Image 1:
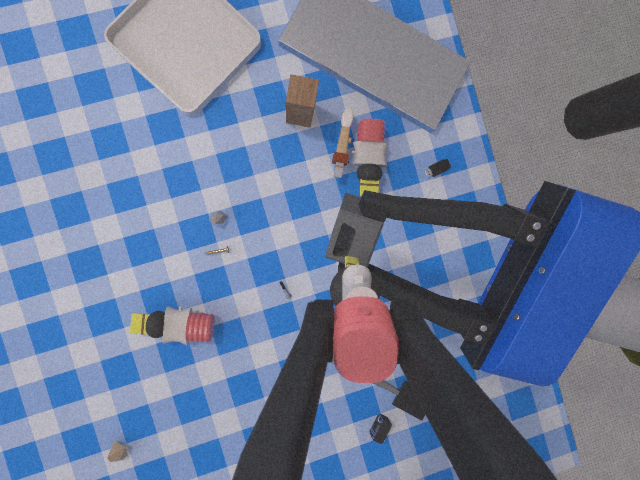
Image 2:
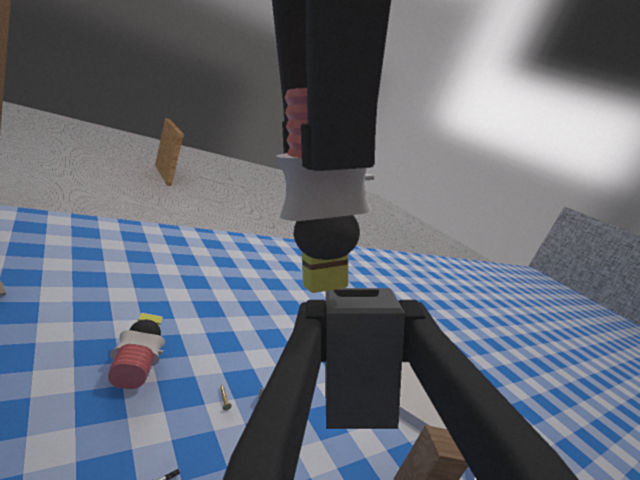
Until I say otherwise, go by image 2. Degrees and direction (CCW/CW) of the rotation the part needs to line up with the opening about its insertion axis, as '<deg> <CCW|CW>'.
18 CW
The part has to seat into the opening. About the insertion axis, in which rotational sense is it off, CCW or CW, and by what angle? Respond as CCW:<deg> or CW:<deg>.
CCW:18
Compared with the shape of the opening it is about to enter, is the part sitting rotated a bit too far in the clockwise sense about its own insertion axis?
No
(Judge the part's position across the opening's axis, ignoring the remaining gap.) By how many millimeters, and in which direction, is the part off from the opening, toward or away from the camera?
11 mm toward the camera
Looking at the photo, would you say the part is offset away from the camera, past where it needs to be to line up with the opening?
No
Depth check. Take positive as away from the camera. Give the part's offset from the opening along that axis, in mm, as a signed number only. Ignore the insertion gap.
-11
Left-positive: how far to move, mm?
-14 mm
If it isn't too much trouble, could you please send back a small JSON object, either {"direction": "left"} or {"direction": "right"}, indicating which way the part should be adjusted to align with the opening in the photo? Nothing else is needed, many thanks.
{"direction": "right"}
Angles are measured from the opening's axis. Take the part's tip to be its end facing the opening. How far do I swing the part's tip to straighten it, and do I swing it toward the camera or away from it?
7°, toward the camera
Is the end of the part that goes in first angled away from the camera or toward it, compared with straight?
away
